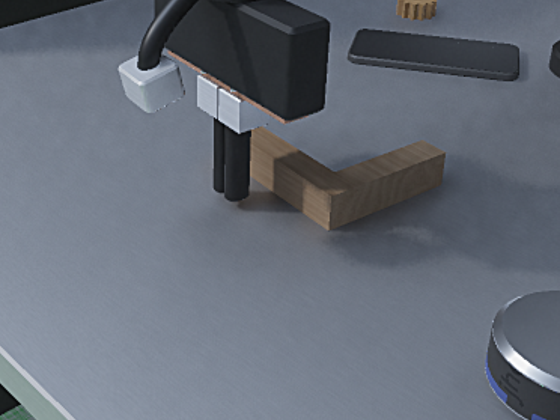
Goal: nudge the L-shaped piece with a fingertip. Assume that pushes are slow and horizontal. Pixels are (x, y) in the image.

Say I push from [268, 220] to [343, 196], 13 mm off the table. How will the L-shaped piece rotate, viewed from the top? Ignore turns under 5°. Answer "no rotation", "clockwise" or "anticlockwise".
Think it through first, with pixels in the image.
In the image, it goes mostly right.
The center of mass is at [321, 171].
The push's line passes below the center of mass.
Pushing right, below the center of mass, turns it counterclockwise.
Answer: anticlockwise
